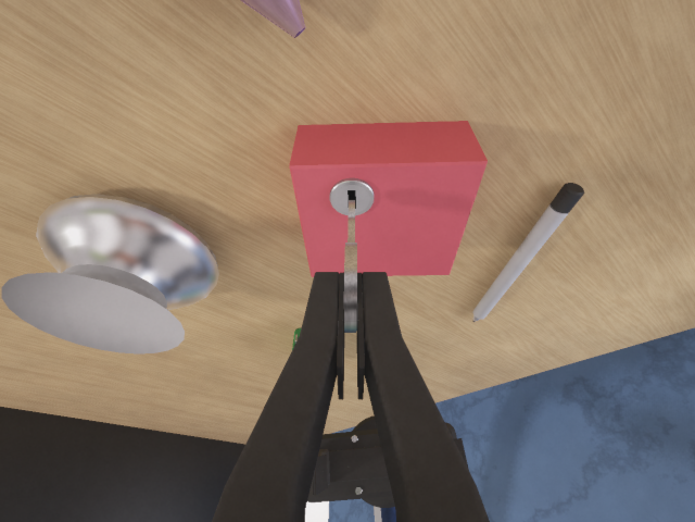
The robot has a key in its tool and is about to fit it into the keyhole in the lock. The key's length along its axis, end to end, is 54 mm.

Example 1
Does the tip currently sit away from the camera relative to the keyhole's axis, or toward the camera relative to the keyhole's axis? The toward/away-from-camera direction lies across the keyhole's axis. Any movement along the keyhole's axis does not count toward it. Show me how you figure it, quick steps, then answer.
Tip at [351, 202], keyhole at [351, 199]
Gap along the axis ≈ 6.4 mm
Pushed straight in, it lands at [351, 192]
Its miss has a component of 7.2 px toward the camera
Scale that way ≈ 1.95 px/mm
Offset = 7.2 / 1.95 = 3.7 mm
=> Toward
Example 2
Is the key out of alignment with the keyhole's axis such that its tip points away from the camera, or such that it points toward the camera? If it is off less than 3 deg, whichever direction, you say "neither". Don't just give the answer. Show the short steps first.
Tip at [351, 202]
50 mm back along its center line: [350, 312]
If it were straight, that would be at [352, 312]
The difference has a component of 0.1 px away from the camera
At about 1.79 px/mm, that's 0.1 / 1.79 = 0.1 mm
Its tail end leans asin(0.1 / 50) = 0° that way
=> neither
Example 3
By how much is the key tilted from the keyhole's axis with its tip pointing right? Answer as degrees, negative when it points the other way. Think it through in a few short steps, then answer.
Tip at [351, 202]
50 mm back along its center line: [350, 312]
If it were straight, that would be at [352, 312]
The difference has a component of 1.8 px left
At about 3.42 px/mm, that's 1.8 / 3.42 = 0.5 mm
Its tail end leans asin(0.5 / 50) = 1° that way, so its tip points right
=> 1
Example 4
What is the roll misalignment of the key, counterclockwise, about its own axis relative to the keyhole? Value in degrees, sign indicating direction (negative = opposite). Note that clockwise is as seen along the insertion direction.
-2
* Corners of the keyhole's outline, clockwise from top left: [347, 190], [355, 190], [356, 208], [348, 208]
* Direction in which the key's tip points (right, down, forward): [0.01, -0.76, 0.65]
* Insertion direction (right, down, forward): [0.00, -0.76, 0.65]
